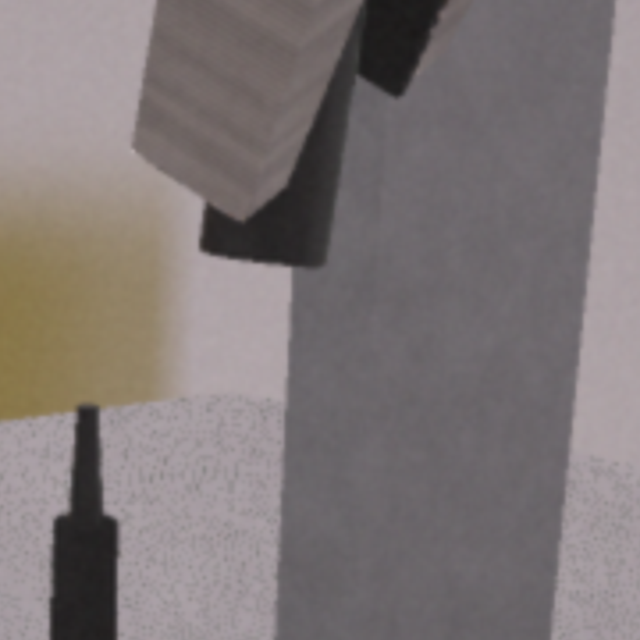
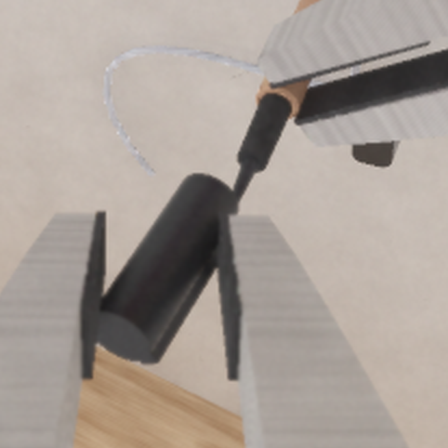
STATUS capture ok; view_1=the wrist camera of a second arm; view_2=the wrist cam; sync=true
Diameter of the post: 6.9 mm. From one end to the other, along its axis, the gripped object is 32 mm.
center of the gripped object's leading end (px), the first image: [261, 259]
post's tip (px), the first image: [88, 406]
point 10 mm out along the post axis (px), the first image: [90, 297]
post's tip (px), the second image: [233, 201]
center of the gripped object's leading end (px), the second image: [210, 196]
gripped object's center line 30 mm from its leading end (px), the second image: [126, 325]
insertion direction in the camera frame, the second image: [0.34, -0.73, 0.59]
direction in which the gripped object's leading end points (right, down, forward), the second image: [0.44, -0.67, 0.60]
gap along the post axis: 15.1 mm
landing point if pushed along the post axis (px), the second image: [238, 136]
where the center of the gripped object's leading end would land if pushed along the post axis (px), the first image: [251, 436]
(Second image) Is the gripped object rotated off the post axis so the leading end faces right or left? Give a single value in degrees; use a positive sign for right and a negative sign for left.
7
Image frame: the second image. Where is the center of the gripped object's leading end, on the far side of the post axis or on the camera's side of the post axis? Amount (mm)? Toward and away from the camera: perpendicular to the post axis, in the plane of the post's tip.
camera's side, 17.3 mm
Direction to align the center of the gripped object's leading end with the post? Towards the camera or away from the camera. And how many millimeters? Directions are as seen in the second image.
away, 17.3 mm
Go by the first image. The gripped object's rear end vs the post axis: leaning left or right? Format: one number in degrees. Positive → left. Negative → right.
-5
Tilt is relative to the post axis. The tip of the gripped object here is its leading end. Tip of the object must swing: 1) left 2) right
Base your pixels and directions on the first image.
2
